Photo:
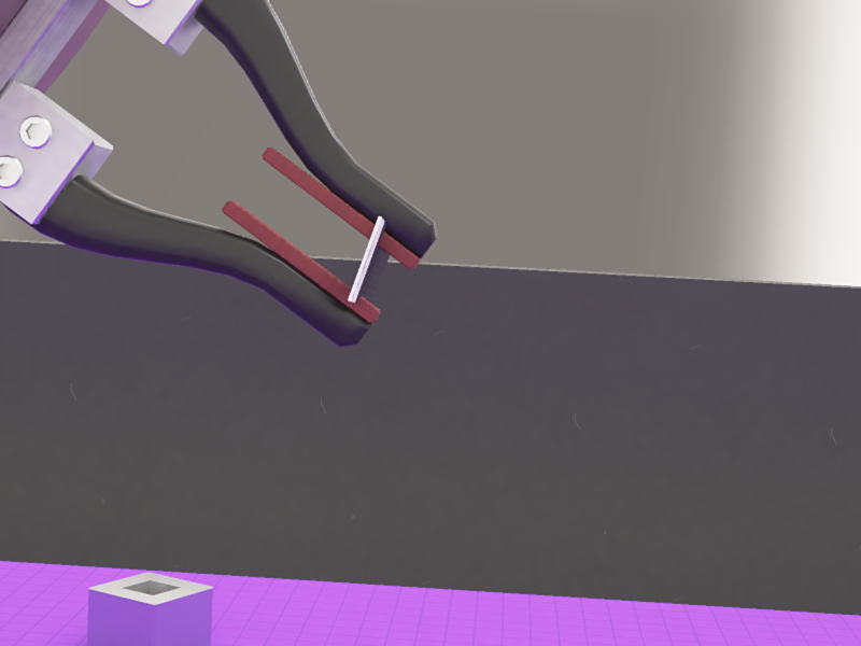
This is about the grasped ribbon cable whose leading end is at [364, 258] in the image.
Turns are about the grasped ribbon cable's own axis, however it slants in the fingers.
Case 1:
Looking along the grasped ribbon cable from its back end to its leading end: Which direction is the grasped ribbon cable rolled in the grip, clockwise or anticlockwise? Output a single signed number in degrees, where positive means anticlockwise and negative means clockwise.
-17

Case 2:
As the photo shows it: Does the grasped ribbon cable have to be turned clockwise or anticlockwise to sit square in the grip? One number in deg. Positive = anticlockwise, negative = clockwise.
-17
